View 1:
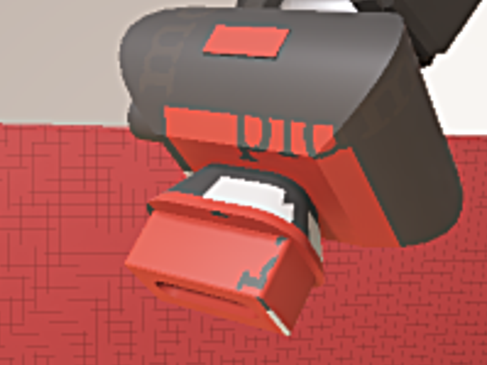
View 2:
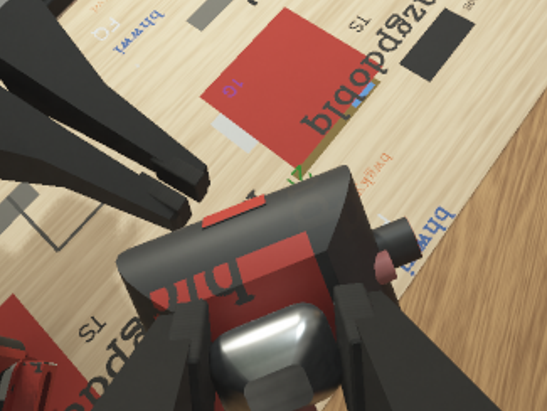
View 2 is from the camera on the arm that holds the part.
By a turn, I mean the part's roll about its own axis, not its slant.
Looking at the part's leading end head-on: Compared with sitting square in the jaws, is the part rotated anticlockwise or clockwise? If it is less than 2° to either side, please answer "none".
clockwise
